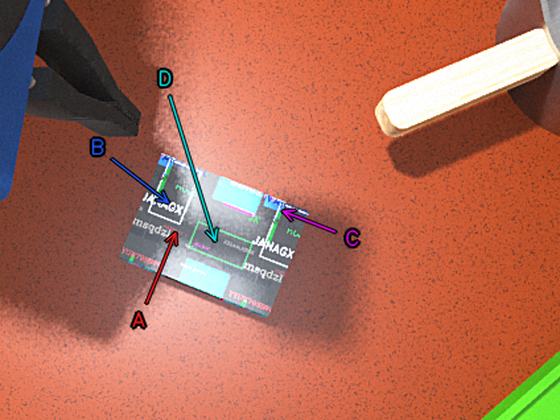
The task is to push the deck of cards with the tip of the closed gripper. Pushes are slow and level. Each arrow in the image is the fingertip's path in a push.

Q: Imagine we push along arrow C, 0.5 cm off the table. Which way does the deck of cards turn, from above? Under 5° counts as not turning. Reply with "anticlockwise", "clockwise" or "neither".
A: anticlockwise
